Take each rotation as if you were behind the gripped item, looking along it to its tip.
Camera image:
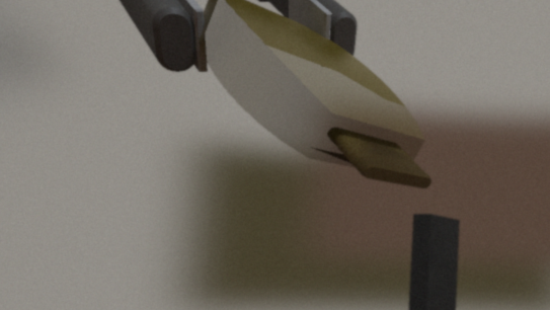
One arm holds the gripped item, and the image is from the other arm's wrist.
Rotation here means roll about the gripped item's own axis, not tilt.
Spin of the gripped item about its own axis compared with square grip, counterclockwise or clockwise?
Counterclockwise

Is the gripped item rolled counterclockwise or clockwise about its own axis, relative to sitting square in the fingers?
Counterclockwise
